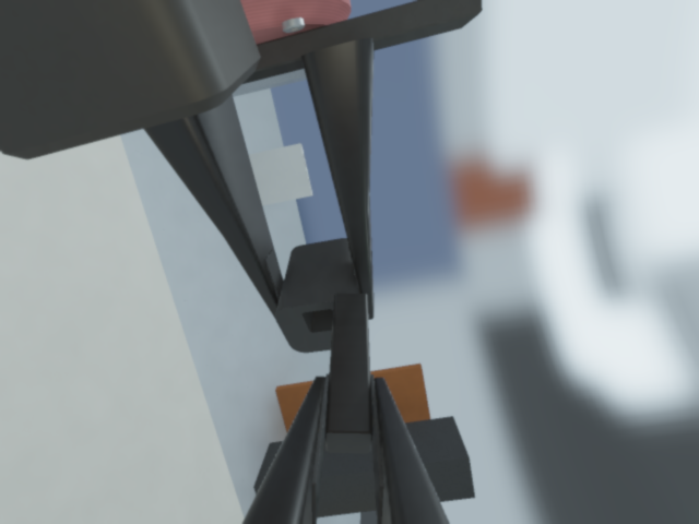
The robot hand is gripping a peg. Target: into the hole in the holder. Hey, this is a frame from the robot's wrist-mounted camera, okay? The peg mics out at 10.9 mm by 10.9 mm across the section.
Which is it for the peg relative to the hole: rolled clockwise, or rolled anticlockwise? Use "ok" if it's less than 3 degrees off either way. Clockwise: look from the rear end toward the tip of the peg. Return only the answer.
clockwise

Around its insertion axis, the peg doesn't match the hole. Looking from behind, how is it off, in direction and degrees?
Clockwise by 13°

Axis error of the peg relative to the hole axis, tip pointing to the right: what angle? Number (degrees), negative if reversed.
0

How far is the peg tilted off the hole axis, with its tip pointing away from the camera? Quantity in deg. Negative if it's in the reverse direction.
1

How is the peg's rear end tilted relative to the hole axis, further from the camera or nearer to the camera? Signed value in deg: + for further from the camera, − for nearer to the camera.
-1

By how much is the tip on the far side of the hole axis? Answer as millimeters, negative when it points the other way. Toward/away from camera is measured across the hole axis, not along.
-9.9

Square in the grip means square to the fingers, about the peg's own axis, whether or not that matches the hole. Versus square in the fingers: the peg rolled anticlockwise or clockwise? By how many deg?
0 degrees

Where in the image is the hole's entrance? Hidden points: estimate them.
[321, 321]

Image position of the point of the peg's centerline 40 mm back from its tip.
[348, 421]

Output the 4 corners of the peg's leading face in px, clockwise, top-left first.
[334, 292], [367, 292], [366, 315], [334, 315]

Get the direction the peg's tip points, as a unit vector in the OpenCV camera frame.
[0.01, -0.62, 0.78]

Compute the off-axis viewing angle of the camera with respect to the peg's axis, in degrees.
46 degrees

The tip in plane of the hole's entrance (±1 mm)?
yes

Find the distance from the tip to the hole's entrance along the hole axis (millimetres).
0.3 mm

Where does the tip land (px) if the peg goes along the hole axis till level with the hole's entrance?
[350, 303]

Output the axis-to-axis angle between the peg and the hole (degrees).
1 degree
